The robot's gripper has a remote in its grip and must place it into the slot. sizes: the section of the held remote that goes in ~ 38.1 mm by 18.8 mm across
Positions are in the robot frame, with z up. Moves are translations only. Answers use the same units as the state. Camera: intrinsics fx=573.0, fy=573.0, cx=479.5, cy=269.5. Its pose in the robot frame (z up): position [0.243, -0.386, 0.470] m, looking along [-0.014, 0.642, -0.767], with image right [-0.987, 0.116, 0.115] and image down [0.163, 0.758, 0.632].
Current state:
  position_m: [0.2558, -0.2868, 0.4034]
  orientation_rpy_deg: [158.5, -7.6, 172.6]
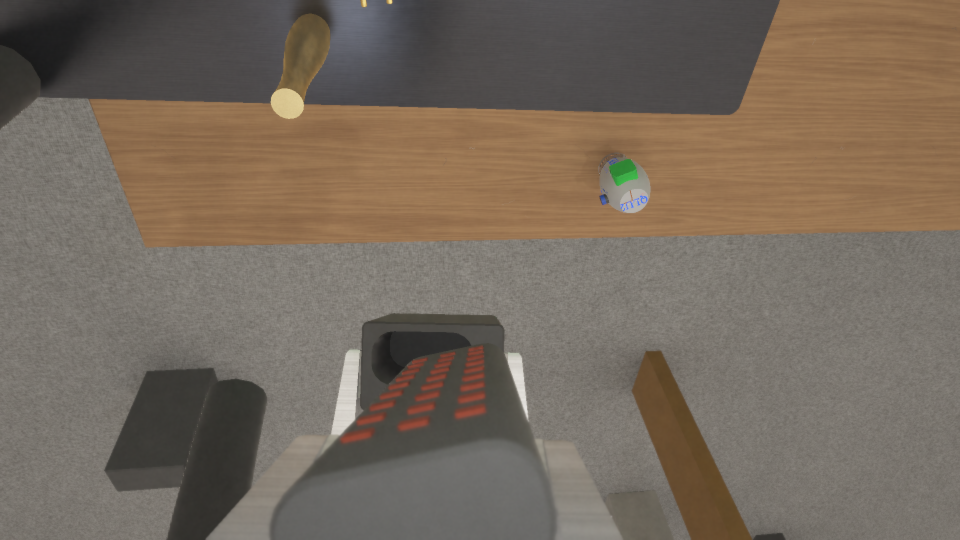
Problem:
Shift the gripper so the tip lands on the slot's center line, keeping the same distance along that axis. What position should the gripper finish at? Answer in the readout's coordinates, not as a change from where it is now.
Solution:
[0.2696, -0.2908, 0.3999]
